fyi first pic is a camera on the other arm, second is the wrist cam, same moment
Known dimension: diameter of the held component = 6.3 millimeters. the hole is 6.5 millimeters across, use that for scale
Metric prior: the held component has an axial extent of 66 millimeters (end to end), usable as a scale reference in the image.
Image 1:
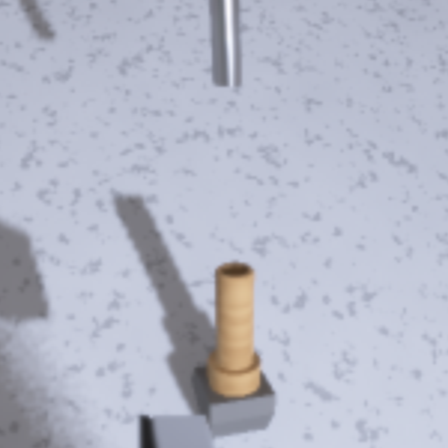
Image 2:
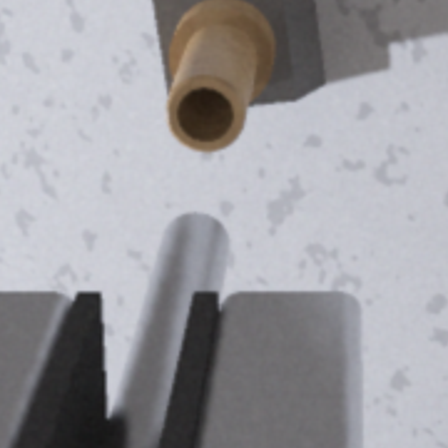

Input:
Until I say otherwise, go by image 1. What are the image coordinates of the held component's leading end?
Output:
(227, 83)
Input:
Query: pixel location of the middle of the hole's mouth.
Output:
(234, 269)
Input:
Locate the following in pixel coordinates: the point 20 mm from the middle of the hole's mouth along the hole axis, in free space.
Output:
(234, 188)
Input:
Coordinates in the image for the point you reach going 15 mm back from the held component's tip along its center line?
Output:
(225, 14)
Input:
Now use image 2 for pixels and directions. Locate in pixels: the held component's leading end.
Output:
(195, 244)
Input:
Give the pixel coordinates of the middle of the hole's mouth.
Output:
(205, 114)
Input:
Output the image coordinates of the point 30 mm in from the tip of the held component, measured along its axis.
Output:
(162, 385)
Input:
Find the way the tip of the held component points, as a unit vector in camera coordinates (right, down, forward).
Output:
[0.00, -0.34, 0.94]
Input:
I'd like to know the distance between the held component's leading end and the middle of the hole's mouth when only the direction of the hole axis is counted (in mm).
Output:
43.1 mm
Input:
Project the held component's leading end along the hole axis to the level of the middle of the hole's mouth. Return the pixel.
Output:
(228, 111)
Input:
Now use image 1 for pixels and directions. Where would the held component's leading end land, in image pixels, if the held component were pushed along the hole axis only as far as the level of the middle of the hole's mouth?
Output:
(231, 265)
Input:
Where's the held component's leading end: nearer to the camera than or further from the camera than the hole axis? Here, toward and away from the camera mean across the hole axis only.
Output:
further
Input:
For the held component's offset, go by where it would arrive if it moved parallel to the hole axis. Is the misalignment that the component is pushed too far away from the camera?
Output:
Yes
